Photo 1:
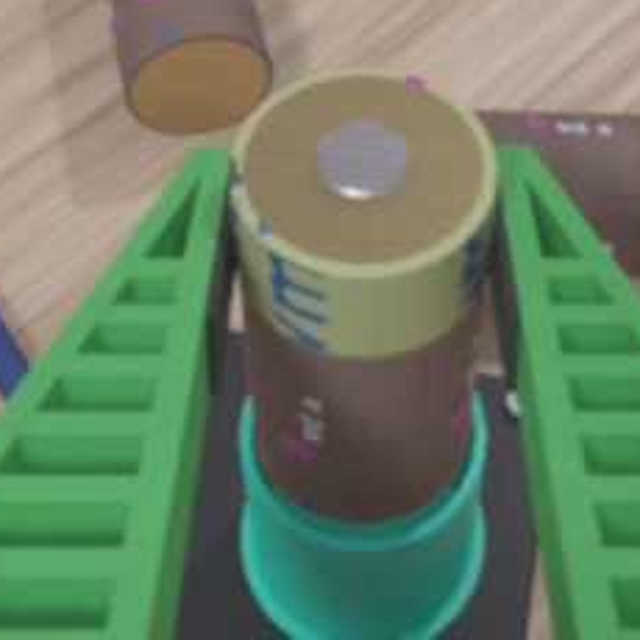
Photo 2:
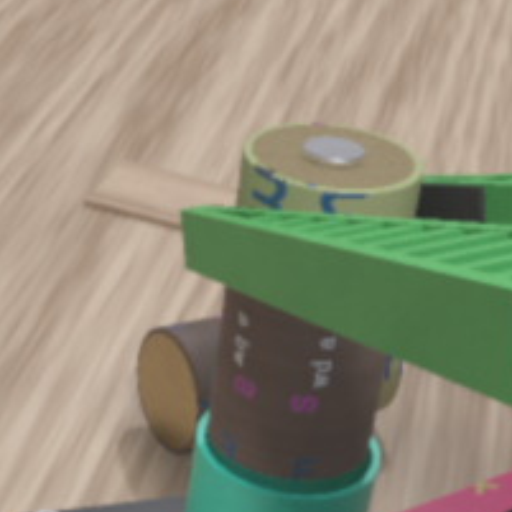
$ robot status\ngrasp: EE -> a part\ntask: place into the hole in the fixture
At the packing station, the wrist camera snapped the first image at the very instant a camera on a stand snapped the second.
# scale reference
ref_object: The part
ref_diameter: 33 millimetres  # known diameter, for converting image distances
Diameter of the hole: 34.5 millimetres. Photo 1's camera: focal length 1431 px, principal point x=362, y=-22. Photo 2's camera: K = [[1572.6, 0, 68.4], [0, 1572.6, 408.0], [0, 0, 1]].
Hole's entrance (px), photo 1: x=362, y=429
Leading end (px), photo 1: x=361, y=421
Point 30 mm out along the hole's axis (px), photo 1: x=362, y=325
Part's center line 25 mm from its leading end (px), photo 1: x=362, y=328
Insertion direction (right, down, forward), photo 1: [0.00, 0.70, 0.71]
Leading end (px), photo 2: x=287, y=435
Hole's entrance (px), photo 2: x=288, y=443
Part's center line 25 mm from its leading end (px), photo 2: x=305, y=327
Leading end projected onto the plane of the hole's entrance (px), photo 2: x=286, y=443
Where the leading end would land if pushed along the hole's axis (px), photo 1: x=361, y=427
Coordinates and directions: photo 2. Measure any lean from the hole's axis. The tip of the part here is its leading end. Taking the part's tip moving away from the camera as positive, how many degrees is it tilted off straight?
-2°
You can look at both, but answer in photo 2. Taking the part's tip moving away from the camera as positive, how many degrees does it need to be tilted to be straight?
2°
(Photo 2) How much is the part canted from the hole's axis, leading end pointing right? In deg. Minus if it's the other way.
1
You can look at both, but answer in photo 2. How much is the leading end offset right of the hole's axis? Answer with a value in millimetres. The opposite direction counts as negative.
0
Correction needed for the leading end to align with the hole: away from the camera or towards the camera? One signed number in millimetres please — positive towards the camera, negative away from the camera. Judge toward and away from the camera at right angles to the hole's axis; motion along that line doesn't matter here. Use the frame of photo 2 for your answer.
0
